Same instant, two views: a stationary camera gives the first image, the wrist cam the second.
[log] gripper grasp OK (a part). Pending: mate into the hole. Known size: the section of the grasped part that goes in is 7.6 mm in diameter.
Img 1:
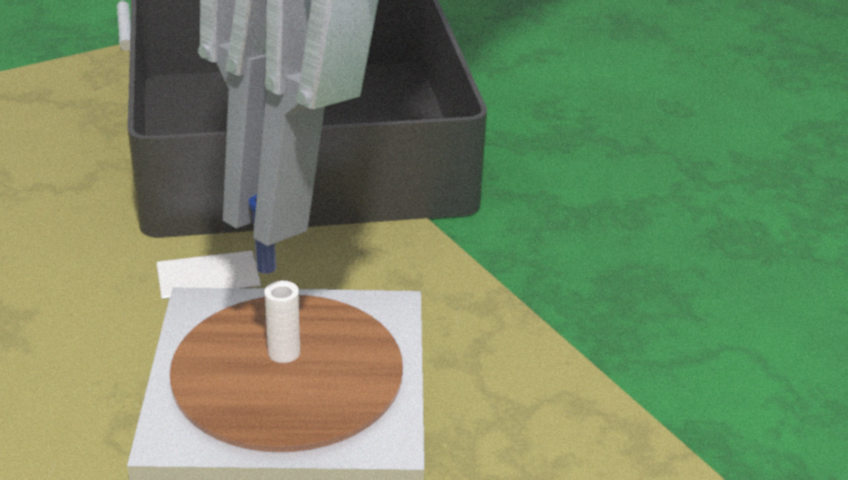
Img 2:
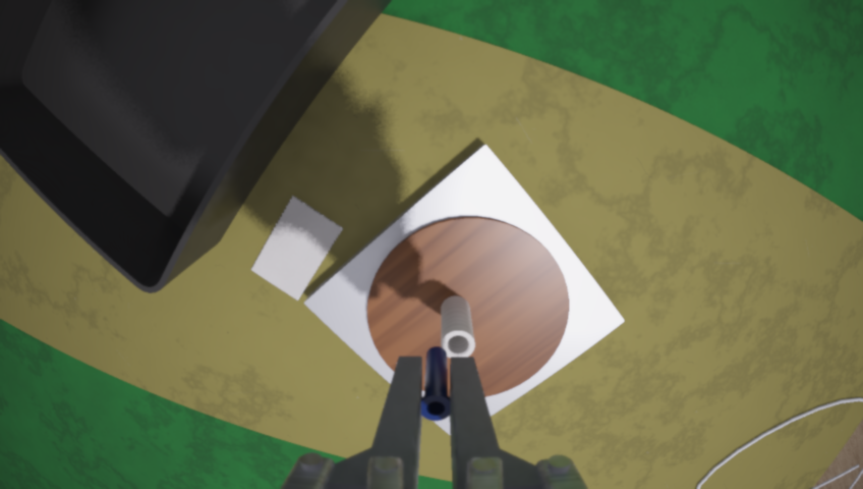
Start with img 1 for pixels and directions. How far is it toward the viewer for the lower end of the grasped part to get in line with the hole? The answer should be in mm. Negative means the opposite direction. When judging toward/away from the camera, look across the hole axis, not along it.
6
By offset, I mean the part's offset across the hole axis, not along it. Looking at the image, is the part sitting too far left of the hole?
Yes
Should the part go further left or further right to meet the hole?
right
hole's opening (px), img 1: [281, 291]
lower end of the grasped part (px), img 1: [266, 267]
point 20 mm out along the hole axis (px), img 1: [279, 248]
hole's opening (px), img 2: [458, 345]
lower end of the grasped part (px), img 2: [436, 355]
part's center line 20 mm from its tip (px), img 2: [436, 387]
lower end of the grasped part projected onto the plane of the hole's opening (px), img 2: [436, 345]
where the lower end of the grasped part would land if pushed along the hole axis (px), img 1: [267, 282]
